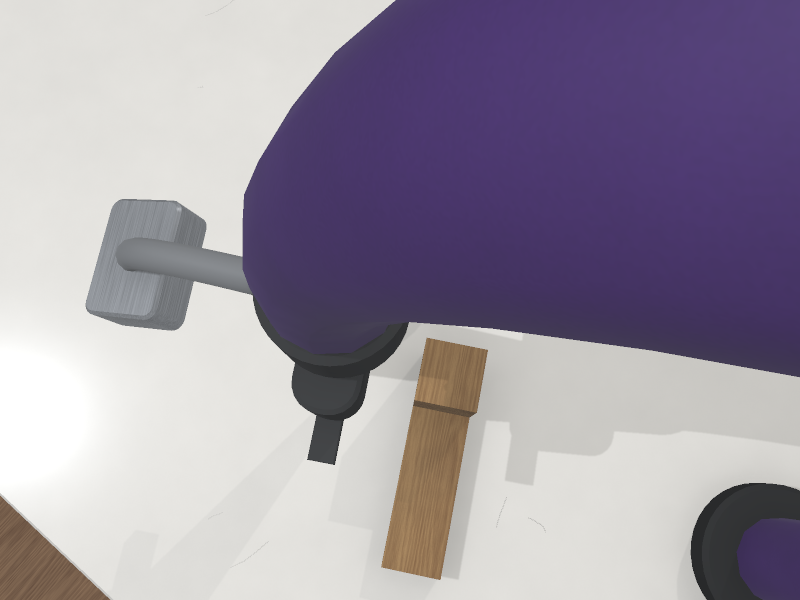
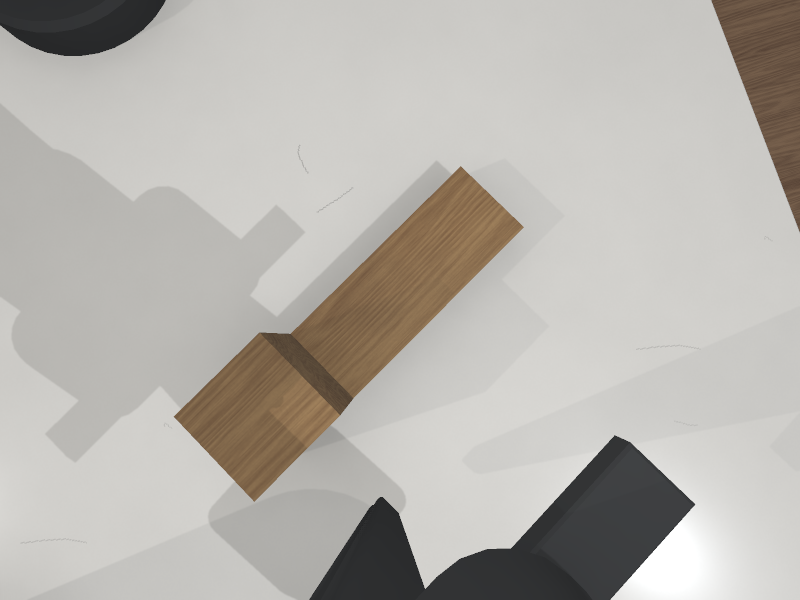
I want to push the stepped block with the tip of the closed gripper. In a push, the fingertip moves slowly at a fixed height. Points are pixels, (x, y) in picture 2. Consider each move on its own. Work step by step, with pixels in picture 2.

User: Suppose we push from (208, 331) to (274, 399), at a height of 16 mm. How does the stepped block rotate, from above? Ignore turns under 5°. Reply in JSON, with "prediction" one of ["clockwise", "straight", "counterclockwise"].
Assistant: Center of mass: (337, 349)
Looking along the push, its line passes 32 mm right of the center of mass.
Pushing on the right turns it counterclockwise.
Answer: {"prediction": "counterclockwise"}

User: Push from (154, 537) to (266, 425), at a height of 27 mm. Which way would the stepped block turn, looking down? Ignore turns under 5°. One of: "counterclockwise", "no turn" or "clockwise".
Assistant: Center of mass: (337, 349)
Looking along the push, its line passes 2 mm right of the center of mass.
That leaves almost no lever to turn it.
Answer: no turn

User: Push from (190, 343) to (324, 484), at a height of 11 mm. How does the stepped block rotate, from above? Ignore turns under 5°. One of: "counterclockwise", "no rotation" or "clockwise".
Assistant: Center of mass: (337, 349)
Looking along the push, its line passes 42 mm right of the center of mass.
Pushing on the right turns it counterclockwise.
Answer: counterclockwise

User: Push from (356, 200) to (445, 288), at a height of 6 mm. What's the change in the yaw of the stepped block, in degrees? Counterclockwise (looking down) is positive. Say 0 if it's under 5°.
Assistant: Center of mass: (337, 349)
Looking along the push, its line passes 49 mm left of the center of mass.
Pushing on the left turns it clockwise.
Answer: -27

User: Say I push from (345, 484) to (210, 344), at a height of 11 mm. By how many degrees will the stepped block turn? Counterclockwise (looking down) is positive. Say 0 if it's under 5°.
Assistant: Center of mass: (337, 349)
Looking along the push, its line passes 37 mm left of the center of mass.
Pushing on the left turns it clockwise.
Answer: -48
